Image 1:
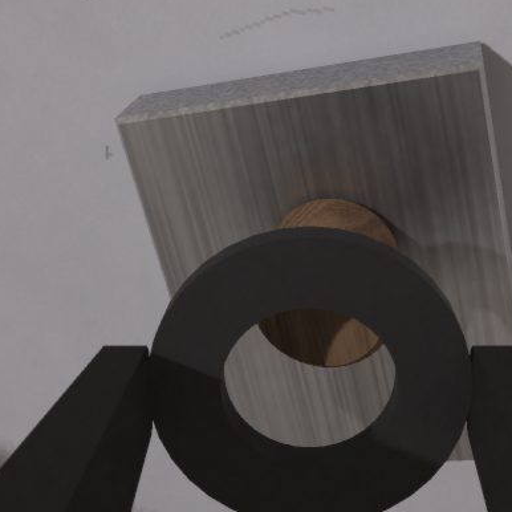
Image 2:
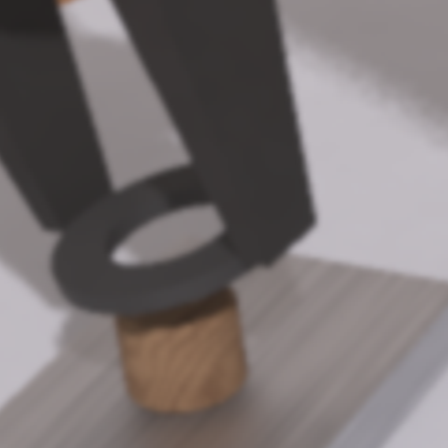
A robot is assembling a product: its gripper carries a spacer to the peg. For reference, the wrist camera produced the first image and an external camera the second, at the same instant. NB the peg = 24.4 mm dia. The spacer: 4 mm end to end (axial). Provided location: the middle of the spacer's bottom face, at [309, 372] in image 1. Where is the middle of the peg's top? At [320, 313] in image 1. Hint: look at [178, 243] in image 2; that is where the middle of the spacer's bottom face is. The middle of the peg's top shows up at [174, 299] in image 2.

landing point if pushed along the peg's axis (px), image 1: [320, 329]
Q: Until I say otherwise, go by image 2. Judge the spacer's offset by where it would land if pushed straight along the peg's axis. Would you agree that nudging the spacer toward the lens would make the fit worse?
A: No
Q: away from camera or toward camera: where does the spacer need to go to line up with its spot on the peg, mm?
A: toward camera, 2.1 mm
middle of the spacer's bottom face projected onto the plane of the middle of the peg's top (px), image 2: [185, 292]
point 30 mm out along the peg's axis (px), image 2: [152, 164]
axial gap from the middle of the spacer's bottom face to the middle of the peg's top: 11.0 mm
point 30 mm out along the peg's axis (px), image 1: [286, 448]
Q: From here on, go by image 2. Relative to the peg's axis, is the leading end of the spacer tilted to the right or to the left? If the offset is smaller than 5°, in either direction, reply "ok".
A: right
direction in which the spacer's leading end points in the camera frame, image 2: [0.25, 0.83, 0.49]
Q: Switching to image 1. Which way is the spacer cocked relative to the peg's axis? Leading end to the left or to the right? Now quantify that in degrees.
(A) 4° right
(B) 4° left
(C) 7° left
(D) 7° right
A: C
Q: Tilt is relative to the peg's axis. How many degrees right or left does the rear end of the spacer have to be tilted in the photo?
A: 7° left.
